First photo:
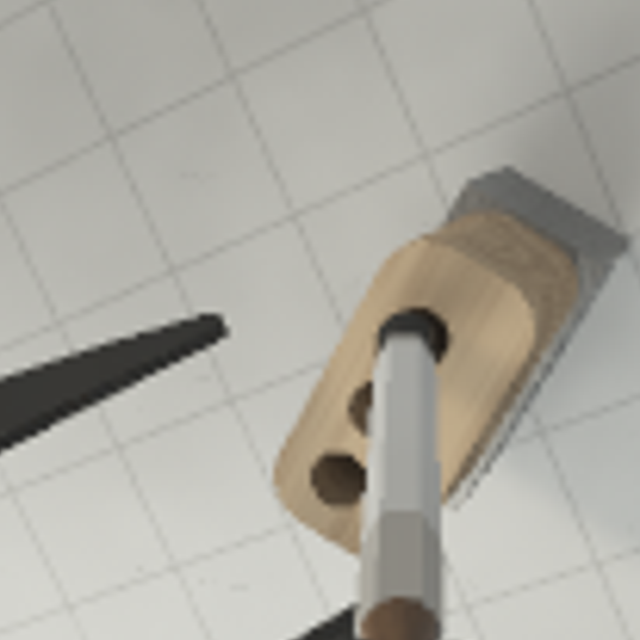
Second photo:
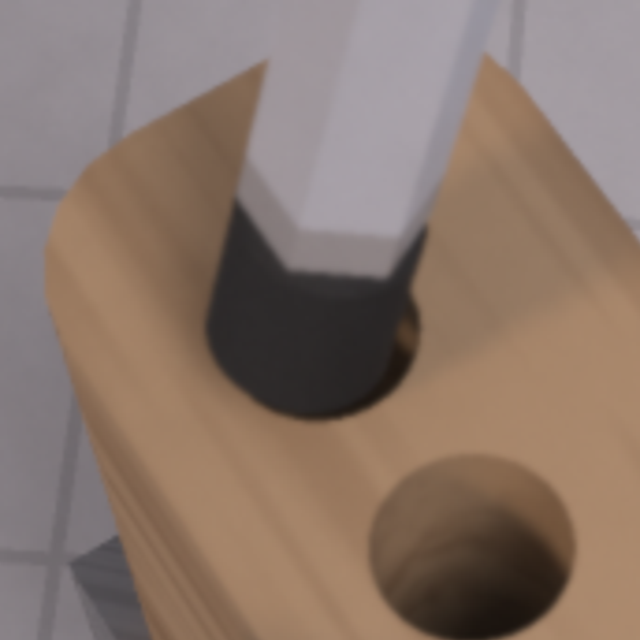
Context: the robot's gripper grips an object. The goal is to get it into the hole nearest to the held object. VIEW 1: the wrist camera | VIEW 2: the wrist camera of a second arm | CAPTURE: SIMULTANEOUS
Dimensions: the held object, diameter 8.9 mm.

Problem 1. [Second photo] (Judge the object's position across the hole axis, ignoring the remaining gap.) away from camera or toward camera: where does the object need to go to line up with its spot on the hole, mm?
away from camera, 1.2 mm

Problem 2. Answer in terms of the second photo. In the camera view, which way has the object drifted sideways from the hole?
To the left

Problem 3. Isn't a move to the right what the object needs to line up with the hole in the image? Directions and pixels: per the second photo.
Yes

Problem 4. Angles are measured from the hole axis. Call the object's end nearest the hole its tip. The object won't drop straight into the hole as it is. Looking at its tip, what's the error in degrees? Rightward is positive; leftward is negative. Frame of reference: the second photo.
-15°

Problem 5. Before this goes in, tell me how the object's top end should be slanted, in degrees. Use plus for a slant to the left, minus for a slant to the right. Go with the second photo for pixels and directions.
+15°

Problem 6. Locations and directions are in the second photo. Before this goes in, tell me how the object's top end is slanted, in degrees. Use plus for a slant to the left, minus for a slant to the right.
-15°

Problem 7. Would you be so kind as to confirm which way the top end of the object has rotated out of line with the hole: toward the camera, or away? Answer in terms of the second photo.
Away

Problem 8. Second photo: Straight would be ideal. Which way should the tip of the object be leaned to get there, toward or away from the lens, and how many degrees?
Away from the lens, 7°
